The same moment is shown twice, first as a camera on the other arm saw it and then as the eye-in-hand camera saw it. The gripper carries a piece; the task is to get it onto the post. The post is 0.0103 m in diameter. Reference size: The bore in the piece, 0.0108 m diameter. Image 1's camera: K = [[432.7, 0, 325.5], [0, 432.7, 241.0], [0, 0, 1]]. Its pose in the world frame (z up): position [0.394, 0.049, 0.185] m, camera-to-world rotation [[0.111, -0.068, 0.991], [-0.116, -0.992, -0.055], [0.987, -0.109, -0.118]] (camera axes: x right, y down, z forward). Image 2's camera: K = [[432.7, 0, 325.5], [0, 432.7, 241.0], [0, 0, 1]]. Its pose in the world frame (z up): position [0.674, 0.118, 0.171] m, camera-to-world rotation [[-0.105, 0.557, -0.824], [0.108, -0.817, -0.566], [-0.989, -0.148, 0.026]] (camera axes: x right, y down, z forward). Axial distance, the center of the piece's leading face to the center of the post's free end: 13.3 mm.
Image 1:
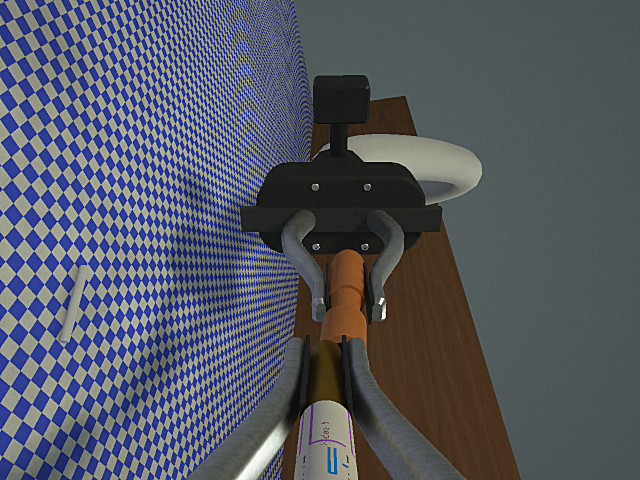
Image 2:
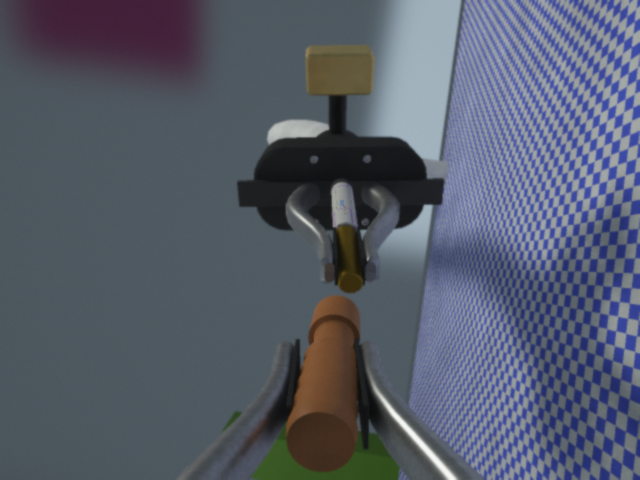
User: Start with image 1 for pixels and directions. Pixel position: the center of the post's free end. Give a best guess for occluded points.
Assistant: [326, 353]
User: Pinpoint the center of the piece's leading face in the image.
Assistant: [342, 354]
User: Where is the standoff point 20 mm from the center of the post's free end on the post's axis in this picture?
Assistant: [326, 333]
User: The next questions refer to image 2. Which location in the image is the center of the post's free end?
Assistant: [350, 284]
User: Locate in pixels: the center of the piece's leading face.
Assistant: [336, 316]
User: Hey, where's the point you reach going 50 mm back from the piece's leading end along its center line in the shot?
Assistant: [327, 387]
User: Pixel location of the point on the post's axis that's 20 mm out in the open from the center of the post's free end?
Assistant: [353, 316]
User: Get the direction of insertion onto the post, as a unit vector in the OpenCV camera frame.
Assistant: [-0.01, -0.50, 0.87]
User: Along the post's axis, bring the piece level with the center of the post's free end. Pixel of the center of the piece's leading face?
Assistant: [335, 295]
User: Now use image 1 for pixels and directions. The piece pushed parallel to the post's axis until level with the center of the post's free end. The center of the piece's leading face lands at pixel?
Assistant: [343, 369]
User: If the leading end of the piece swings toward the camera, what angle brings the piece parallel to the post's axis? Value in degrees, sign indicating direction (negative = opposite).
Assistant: 17
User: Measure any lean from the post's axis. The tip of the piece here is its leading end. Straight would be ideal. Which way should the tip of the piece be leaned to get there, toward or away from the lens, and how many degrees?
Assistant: Toward the lens, 17°
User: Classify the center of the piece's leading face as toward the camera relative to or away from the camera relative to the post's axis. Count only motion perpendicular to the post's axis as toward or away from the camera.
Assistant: Away
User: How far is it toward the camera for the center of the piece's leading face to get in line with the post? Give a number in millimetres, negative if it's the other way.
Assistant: 6.1
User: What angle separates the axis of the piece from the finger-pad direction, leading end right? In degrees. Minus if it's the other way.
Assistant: -4
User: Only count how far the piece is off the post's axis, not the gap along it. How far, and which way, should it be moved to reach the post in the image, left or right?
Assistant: 5.8 mm left
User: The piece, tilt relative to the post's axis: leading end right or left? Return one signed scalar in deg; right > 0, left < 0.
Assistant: -5
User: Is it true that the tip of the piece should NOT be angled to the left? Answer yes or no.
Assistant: yes
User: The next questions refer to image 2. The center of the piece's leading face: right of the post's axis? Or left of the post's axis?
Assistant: Left
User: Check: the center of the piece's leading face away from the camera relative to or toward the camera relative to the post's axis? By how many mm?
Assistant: Away, 5.4 mm
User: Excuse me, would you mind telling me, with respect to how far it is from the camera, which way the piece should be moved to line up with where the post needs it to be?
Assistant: Nearer the camera
